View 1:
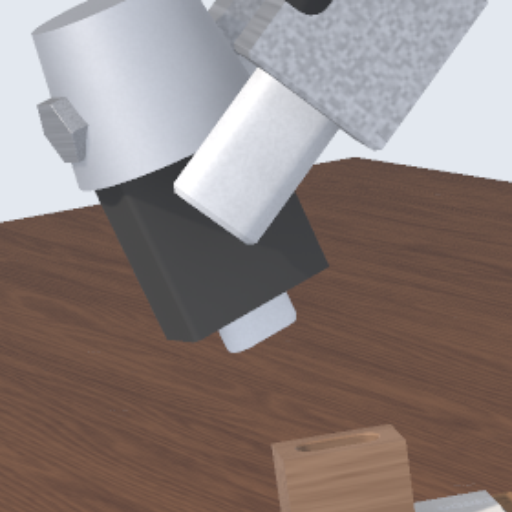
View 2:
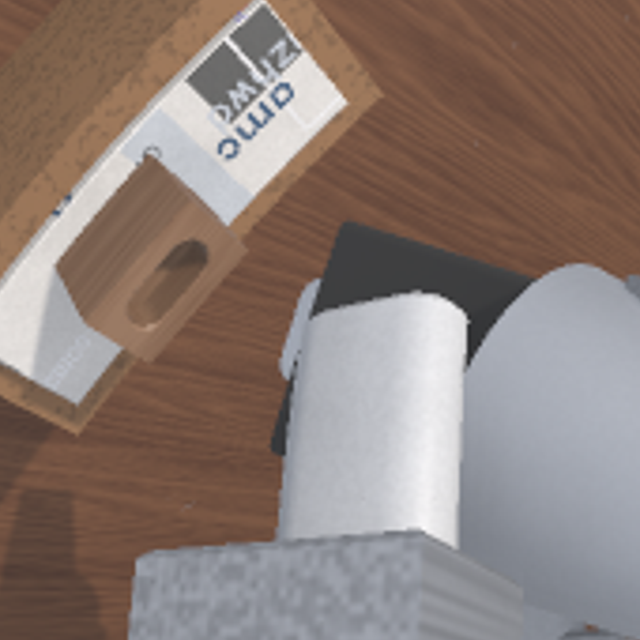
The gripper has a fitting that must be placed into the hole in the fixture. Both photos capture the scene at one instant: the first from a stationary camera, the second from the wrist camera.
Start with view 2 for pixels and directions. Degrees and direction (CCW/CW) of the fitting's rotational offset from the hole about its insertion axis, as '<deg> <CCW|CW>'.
18 CCW
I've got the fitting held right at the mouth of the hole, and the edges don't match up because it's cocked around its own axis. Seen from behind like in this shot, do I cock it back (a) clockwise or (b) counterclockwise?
a
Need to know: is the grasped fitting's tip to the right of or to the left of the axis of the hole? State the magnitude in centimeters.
right, 1.24 cm
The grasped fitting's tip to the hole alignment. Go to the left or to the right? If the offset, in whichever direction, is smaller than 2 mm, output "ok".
left
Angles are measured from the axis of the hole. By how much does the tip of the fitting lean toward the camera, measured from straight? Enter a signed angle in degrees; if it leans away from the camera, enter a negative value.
-4°
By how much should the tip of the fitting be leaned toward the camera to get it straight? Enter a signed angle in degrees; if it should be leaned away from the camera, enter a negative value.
4°
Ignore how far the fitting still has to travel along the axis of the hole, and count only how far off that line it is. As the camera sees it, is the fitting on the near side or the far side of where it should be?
the far side
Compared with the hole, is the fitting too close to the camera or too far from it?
Too far
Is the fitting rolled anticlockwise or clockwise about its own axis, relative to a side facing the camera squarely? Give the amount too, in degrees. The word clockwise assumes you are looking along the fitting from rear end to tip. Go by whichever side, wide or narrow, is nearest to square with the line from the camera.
anticlockwise, 8 degrees
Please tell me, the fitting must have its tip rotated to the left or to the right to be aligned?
To the right.
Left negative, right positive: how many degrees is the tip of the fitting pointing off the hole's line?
-17°
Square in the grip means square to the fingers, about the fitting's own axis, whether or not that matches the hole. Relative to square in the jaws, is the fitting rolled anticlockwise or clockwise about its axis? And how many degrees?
anticlockwise, 18 degrees
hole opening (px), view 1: (338, 441)
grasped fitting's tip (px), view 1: (263, 334)
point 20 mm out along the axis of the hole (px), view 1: (325, 348)
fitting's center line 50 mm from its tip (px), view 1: (159, 114)
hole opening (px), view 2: (167, 285)
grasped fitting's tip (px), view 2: (306, 329)
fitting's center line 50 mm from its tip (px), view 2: (583, 448)
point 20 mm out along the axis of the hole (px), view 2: (215, 350)
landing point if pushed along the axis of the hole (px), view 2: (243, 259)
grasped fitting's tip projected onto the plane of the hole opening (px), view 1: (278, 441)
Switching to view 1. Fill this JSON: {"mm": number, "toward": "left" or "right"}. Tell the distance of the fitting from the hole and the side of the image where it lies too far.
{"mm": 12.2, "toward": "left"}
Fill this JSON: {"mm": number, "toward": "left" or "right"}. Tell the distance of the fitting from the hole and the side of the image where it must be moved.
{"mm": 12.2, "toward": "right"}
